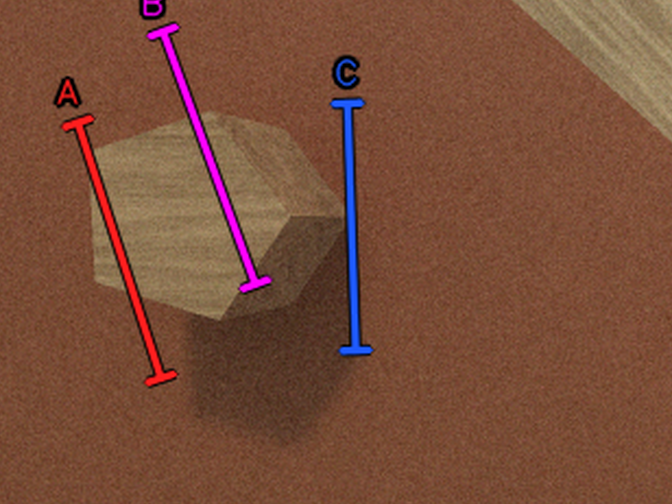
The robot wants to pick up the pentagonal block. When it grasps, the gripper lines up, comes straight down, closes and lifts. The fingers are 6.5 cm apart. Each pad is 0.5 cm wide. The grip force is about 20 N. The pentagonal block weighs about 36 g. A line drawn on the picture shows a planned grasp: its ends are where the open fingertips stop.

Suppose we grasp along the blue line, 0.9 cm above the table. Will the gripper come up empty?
Yes
